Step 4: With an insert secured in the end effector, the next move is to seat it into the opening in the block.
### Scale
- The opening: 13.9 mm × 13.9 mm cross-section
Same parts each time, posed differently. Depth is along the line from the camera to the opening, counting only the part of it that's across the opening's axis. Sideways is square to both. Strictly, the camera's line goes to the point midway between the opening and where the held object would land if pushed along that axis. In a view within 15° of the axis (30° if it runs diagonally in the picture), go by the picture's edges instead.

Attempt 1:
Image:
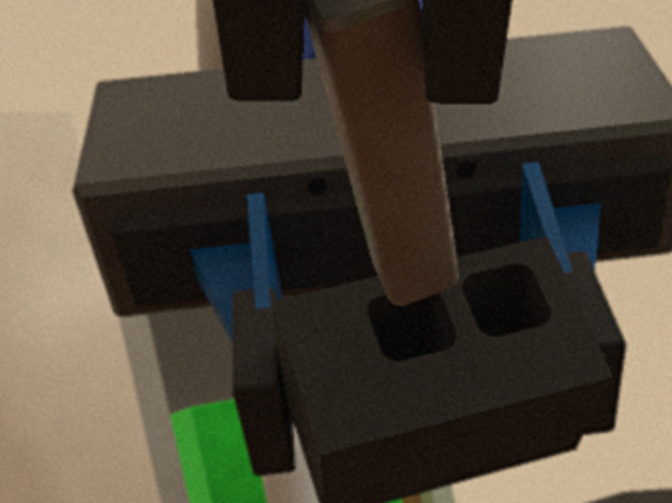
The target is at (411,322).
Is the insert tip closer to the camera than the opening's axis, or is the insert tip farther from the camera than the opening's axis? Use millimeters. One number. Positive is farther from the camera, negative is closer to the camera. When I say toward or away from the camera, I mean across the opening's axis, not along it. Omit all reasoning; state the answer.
+2.4
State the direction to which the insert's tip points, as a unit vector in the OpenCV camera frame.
[0.13, 0.40, 0.91]
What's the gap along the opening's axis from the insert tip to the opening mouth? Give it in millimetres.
11.9 mm

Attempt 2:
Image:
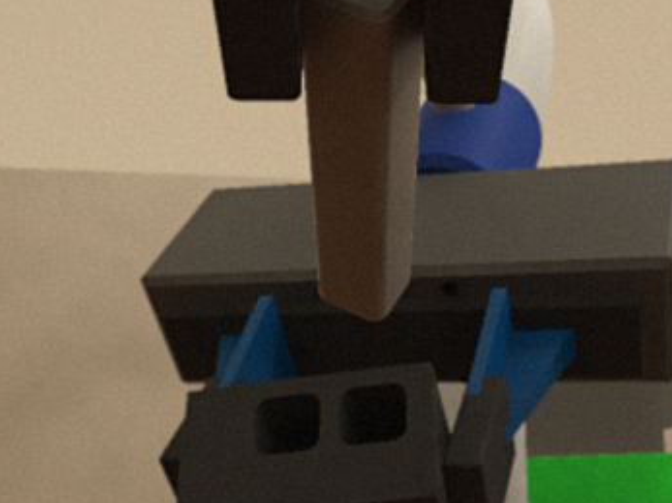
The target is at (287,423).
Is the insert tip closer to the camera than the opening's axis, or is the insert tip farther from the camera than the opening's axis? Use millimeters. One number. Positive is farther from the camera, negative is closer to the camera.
-10.1
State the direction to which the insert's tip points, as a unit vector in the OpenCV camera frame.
[-0.04, 0.46, 0.89]
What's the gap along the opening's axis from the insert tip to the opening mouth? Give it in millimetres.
39.9 mm

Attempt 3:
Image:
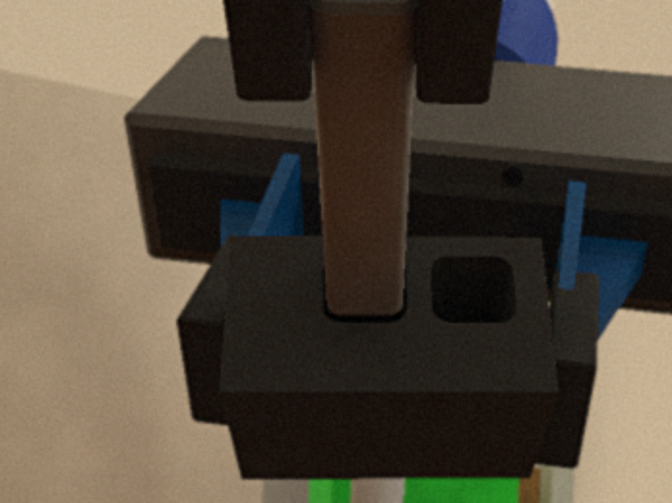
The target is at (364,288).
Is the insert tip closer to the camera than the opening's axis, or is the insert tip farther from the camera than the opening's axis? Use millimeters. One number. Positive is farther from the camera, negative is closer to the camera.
0.0
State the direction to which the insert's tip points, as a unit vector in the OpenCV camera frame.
[-0.04, 0.46, 0.89]
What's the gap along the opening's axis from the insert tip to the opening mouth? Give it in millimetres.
0.2 mm

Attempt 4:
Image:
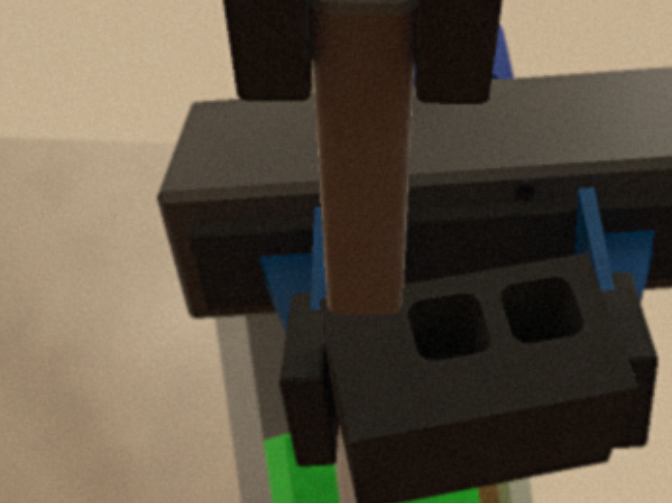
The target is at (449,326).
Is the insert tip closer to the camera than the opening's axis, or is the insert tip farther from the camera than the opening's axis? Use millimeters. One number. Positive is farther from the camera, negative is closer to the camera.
-6.2
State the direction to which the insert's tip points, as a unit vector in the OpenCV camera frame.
[-0.04, 0.46, 0.89]
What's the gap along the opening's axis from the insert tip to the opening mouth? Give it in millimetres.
19.5 mm

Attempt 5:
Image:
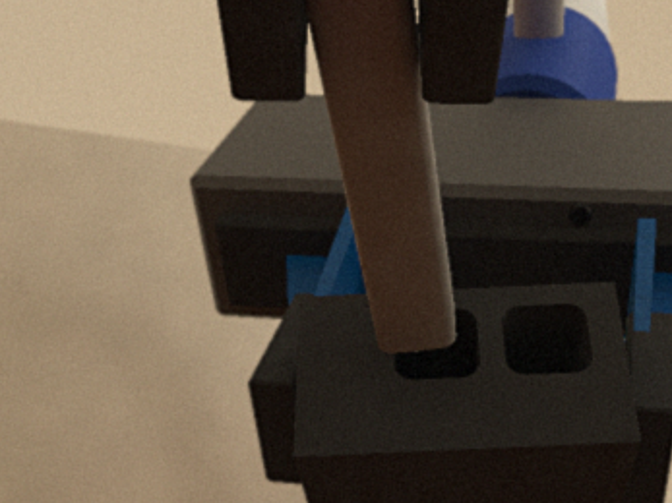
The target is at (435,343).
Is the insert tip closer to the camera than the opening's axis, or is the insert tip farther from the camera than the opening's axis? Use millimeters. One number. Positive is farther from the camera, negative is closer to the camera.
+0.4
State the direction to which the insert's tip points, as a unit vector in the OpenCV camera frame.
[0.13, 0.62, 0.77]
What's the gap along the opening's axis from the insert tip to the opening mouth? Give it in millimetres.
3.8 mm

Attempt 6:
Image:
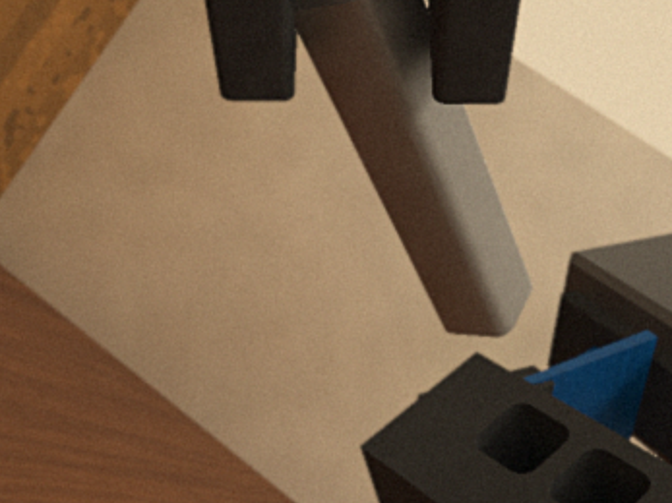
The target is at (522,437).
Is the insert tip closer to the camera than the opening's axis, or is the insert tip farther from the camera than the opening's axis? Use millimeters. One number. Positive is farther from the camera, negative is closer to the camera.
+0.5
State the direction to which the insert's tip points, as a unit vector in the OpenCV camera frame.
[0.36, 0.57, 0.74]
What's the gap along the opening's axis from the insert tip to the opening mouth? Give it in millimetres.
30.2 mm

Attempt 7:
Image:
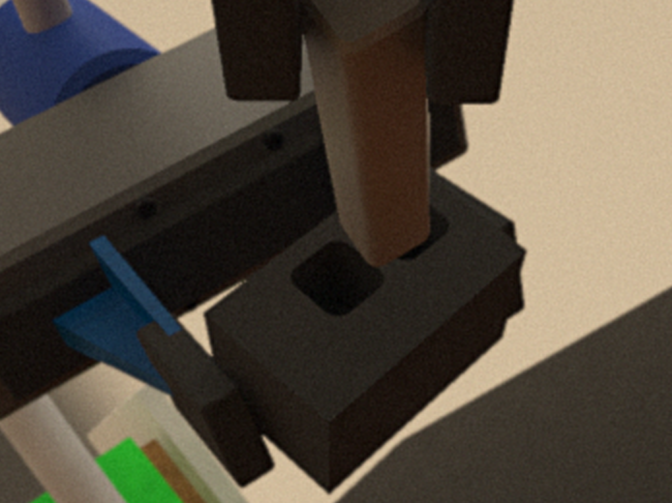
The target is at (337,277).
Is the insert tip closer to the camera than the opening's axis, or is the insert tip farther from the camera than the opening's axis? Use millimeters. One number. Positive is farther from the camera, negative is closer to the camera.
-0.2
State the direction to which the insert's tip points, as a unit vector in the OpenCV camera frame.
[0.02, 0.22, 0.97]
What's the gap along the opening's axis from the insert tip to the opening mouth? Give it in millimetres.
14.5 mm

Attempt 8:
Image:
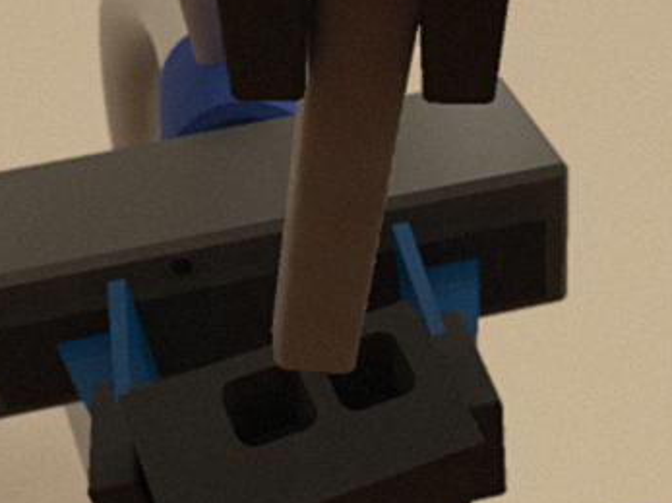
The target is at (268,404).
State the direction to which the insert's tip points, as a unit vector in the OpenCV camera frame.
[-0.19, 0.72, 0.67]
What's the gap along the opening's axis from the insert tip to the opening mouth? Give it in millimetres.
14.0 mm
